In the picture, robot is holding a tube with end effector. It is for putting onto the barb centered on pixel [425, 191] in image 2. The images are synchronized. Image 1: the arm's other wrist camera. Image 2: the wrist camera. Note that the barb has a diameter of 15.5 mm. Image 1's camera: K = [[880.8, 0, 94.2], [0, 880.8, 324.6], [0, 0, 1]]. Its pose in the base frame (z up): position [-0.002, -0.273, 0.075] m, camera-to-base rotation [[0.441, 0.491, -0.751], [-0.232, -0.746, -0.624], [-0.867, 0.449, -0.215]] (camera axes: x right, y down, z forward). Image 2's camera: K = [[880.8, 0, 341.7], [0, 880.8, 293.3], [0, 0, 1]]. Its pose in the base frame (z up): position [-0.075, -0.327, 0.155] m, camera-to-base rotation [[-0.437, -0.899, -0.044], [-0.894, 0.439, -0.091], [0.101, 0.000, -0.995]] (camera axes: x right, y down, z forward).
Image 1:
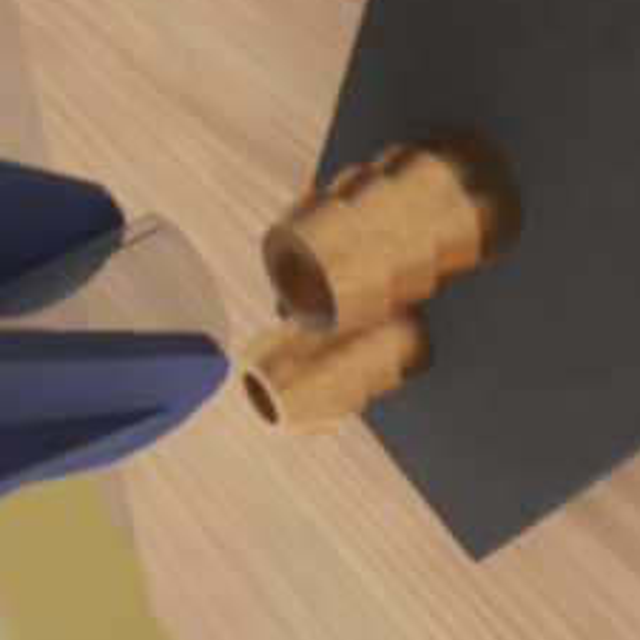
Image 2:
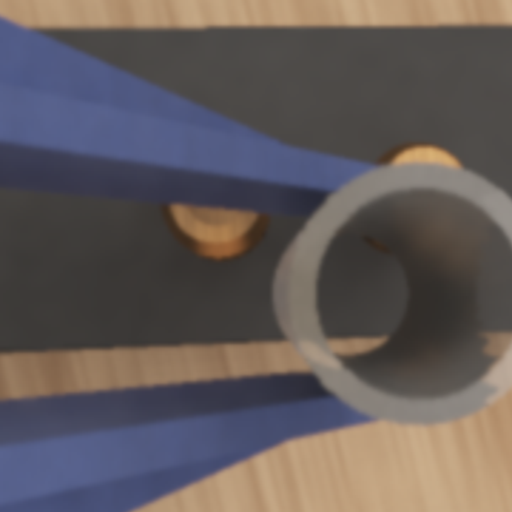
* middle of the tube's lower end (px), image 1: (185, 285)
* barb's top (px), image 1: (260, 398)
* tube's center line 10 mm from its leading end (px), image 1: (115, 322)
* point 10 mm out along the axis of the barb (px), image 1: (193, 435)
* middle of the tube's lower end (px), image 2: (348, 293)
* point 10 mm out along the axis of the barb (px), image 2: (440, 182)
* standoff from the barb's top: 3.3 mm
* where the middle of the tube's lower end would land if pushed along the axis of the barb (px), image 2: (345, 293)
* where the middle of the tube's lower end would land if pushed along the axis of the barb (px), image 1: (208, 273)
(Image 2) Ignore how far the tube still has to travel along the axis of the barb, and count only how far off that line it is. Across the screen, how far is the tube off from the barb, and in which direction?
10.9 mm to the left
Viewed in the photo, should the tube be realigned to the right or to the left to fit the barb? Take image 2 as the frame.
Right
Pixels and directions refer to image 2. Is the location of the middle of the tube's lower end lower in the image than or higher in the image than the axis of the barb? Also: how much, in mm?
13.9 mm lower
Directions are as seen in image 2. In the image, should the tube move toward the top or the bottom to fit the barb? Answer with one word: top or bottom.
top
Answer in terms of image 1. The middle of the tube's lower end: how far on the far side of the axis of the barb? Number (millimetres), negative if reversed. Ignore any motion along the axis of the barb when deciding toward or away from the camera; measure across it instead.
-5.8
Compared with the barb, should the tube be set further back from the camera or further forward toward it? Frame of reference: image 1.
Further back
